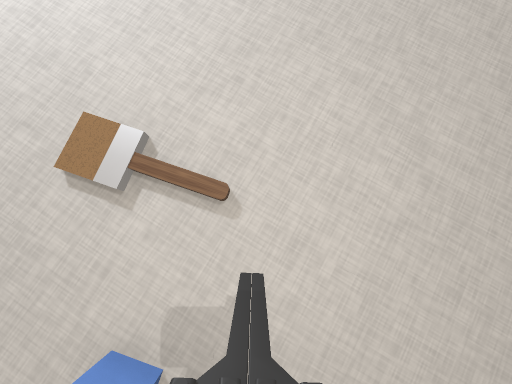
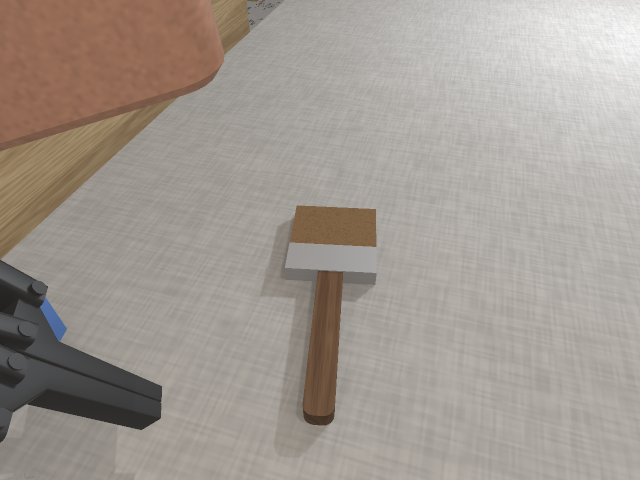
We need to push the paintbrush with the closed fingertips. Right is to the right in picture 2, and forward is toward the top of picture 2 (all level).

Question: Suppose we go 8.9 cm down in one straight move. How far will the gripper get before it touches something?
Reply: All the way
